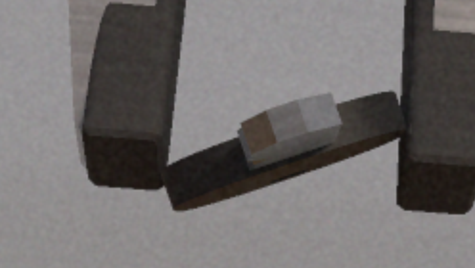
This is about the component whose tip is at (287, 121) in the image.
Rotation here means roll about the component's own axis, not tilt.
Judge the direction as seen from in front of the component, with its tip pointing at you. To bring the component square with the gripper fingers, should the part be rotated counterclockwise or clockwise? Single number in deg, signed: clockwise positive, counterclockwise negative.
23
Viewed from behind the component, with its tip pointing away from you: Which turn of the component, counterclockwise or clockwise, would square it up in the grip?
Counterclockwise
